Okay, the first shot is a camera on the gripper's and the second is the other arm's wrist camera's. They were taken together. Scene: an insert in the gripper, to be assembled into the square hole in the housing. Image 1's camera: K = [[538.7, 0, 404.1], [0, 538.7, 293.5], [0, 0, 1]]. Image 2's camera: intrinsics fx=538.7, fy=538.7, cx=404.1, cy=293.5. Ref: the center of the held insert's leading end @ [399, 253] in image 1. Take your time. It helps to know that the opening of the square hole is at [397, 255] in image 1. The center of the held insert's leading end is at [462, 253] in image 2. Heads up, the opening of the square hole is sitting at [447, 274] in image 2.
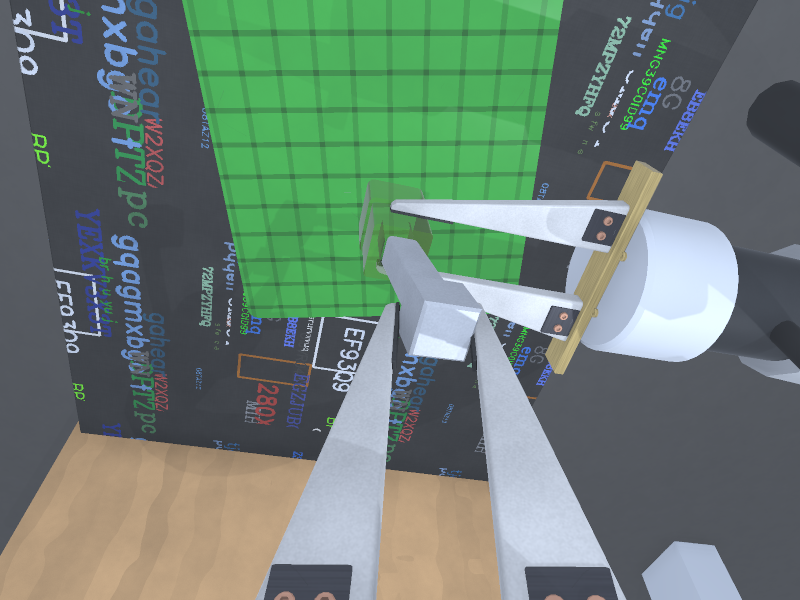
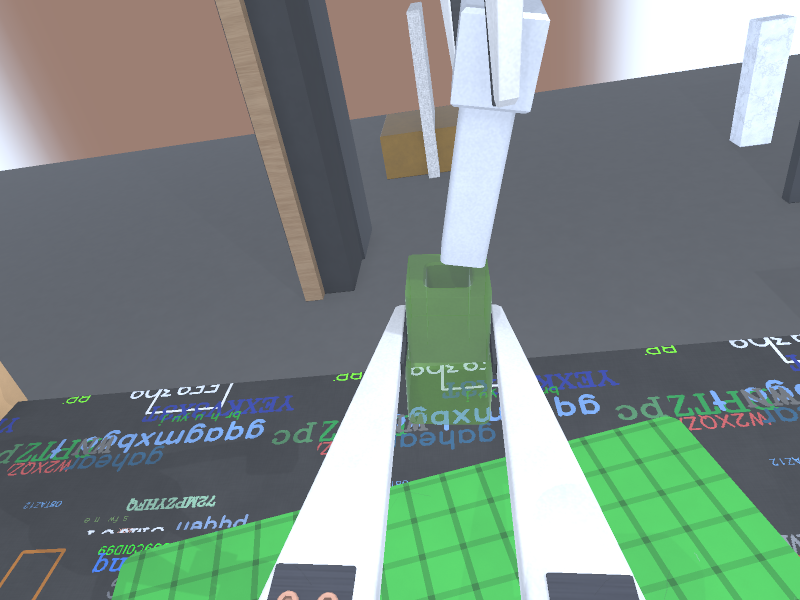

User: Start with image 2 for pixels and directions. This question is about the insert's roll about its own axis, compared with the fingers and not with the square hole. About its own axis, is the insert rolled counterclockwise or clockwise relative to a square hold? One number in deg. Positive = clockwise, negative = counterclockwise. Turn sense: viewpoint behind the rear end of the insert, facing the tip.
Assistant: 17

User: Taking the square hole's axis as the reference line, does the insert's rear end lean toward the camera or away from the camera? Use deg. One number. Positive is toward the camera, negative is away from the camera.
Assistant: 6

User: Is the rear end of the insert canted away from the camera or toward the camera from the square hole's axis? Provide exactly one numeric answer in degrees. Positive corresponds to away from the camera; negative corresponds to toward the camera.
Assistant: -6

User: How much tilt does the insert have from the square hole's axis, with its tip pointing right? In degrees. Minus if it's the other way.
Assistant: -7

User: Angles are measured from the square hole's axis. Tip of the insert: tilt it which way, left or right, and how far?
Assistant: 7° to the right

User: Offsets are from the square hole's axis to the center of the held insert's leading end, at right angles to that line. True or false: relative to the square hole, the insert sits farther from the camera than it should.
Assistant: True
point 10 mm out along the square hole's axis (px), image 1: [399, 265]
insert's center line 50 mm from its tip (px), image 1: [428, 302]
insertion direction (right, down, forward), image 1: [-0.08, -0.51, 0.86]
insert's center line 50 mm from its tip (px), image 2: [488, 98]
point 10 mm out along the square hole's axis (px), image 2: [447, 247]
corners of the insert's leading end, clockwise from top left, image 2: [441, 238], [484, 242], [485, 268], [440, 263]
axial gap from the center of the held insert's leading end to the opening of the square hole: 7 mm
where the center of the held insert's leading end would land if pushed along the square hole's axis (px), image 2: [462, 272]
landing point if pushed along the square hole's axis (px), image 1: [398, 245]
